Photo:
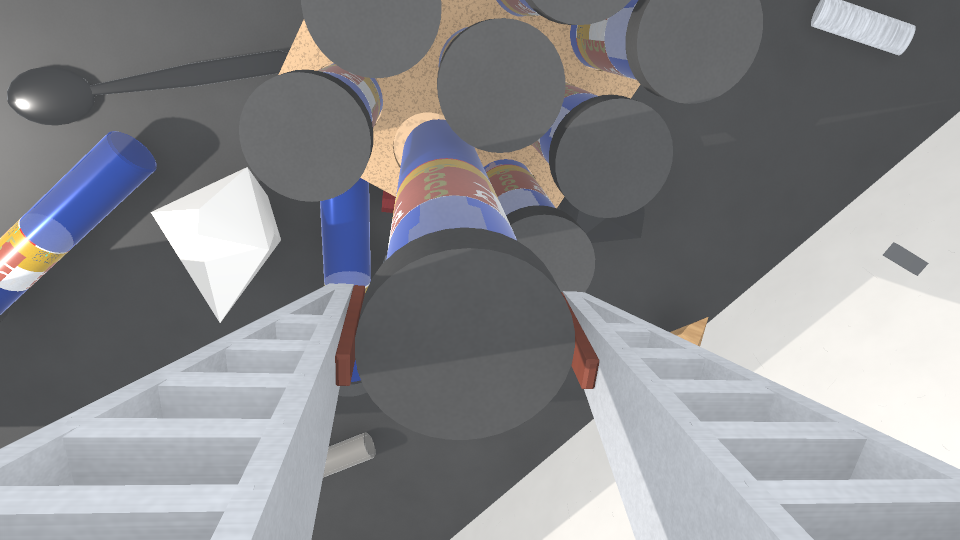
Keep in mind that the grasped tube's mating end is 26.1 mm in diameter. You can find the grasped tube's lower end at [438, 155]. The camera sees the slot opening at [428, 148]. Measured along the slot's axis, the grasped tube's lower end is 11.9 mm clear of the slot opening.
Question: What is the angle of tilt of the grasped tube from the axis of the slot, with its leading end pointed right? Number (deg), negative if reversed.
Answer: 0
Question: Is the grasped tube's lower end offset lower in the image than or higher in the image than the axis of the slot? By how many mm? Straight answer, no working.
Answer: 0 mm
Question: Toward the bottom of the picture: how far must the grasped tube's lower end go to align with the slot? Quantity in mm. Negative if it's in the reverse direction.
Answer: 0
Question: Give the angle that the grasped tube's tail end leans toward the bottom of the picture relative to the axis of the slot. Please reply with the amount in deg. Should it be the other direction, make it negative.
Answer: -1
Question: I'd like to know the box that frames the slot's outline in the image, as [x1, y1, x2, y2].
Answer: [393, 112, 463, 182]
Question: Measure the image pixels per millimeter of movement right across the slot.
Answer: 2.6
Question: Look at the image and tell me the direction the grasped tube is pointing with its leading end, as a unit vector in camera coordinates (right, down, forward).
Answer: [-0.10, -0.39, 0.92]
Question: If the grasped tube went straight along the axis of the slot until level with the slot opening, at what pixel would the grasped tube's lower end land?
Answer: [438, 148]
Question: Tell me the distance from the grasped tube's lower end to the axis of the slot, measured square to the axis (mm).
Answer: 4 mm
